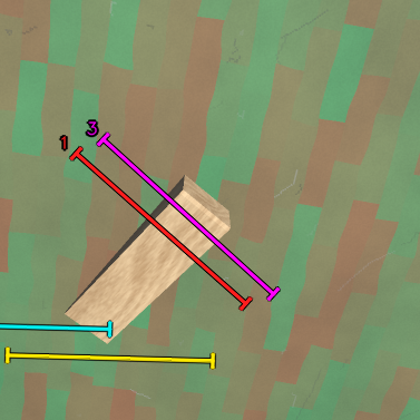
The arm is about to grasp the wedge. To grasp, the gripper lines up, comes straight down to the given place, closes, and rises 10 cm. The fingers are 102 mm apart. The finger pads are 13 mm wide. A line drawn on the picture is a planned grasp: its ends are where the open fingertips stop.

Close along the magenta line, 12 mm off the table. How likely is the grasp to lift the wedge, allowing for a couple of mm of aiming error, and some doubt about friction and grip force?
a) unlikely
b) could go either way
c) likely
c
